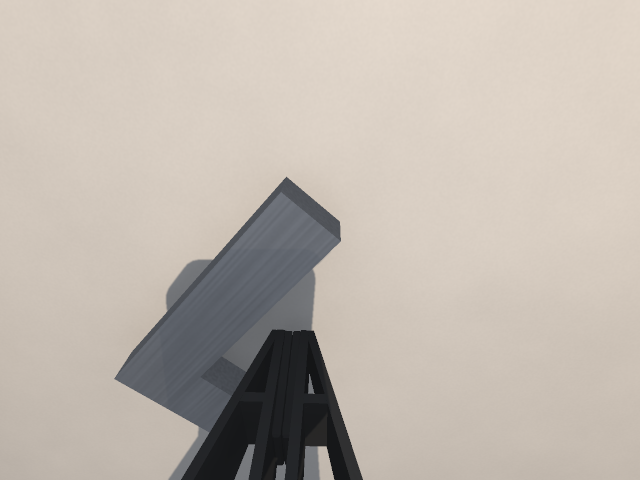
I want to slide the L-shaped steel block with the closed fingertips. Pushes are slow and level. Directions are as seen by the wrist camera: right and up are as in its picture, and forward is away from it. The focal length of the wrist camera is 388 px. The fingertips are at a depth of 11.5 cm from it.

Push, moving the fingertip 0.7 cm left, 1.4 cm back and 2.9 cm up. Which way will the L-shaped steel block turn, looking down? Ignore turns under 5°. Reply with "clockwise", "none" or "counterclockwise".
counterclockwise

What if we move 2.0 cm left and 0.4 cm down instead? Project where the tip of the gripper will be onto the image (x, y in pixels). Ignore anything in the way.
(227, 358)

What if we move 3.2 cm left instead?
(185, 345)
